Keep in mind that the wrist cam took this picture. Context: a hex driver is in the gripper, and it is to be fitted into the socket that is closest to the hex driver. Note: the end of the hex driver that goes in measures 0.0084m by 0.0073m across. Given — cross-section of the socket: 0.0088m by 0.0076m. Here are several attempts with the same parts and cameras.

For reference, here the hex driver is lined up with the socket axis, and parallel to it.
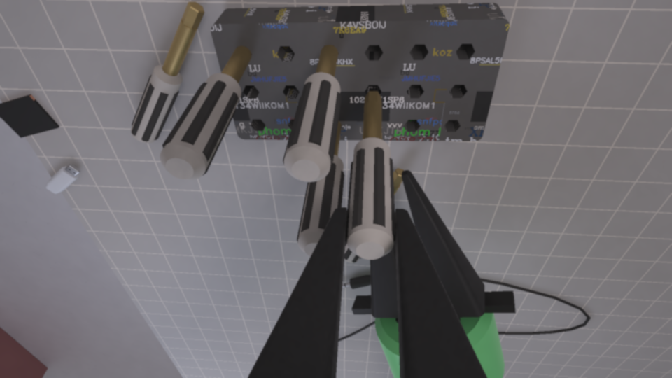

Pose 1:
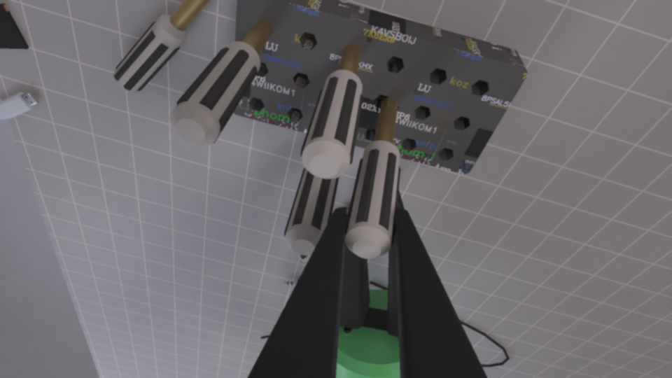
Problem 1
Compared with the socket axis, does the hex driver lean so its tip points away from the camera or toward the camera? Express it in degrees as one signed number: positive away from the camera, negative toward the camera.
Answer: 1

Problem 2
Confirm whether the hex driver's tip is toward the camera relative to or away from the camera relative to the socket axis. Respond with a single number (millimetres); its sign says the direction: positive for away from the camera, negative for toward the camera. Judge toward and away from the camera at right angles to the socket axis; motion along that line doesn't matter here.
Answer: -0.3

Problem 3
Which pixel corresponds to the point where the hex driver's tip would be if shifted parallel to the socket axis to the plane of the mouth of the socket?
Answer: (389, 102)

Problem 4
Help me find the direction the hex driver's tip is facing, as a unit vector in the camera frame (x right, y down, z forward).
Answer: [0.18, -0.65, 0.74]
